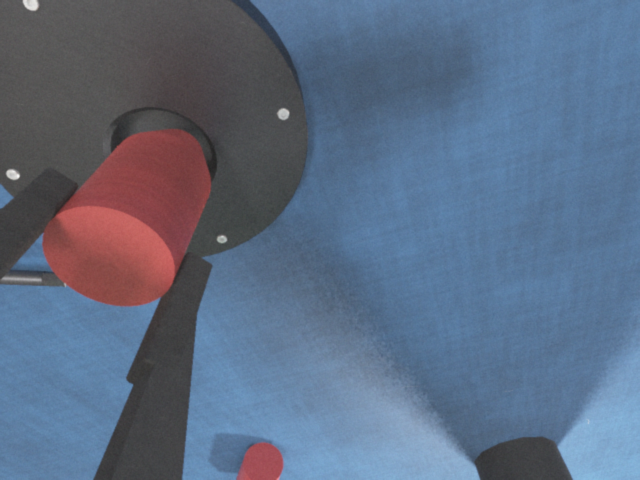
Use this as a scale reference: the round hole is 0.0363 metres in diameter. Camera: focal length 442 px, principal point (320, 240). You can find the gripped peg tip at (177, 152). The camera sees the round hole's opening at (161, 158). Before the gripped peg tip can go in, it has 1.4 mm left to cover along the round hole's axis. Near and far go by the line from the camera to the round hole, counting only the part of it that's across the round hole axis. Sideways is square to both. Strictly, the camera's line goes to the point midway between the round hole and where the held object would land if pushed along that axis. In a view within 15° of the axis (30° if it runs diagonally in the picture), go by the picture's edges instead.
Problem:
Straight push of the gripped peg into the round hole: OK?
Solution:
No. Swing the gripped peg's tail end 8 deg right and 2 deg farther from the camera, pivoting on its tip. Shift the gripped peg 4.7 mm left and 5.7 mm farther from the camera. Then push it straight in.
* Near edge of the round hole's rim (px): (174, 116)
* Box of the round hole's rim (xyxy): [108, 112, 211, 198]
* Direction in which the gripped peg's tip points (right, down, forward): [0.01, -0.59, 0.81]
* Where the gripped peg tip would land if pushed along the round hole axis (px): (178, 150)
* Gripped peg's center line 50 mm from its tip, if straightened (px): (151, 243)
